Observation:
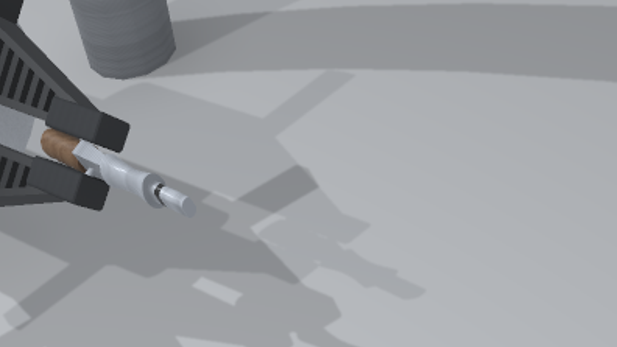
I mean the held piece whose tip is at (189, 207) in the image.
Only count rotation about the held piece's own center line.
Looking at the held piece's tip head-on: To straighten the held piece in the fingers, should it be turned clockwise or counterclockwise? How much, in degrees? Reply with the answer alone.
counterclockwise, 22 degrees
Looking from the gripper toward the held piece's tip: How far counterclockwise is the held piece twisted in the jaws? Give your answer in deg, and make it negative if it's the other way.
22
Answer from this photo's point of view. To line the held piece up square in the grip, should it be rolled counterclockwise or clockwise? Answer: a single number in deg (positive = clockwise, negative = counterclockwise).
-22
